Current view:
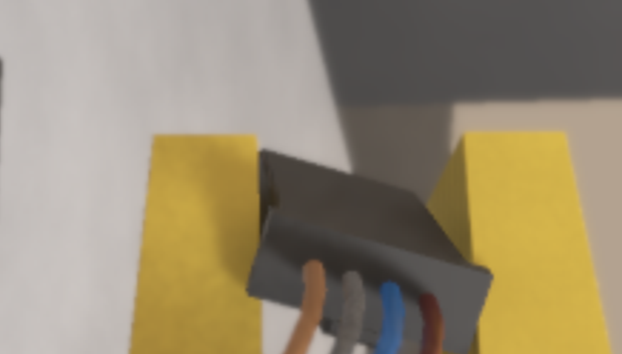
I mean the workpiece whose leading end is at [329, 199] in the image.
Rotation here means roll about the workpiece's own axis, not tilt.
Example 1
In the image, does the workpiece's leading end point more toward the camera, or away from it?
Away
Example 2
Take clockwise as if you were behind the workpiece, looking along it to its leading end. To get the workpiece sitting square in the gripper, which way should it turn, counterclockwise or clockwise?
Counterclockwise
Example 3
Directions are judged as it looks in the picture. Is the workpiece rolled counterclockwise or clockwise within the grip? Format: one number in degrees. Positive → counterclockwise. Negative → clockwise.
-16.6
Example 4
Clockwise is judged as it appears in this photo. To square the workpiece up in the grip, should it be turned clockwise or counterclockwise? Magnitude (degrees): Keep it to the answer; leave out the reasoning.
16.6° counterclockwise
